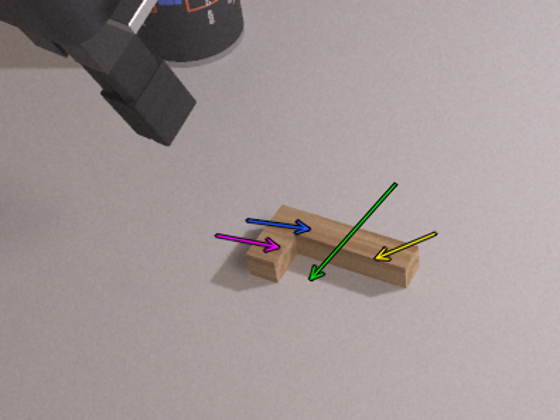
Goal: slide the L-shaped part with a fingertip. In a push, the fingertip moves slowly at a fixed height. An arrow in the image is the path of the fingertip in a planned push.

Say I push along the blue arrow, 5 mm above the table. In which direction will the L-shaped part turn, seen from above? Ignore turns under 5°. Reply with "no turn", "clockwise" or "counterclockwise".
clockwise
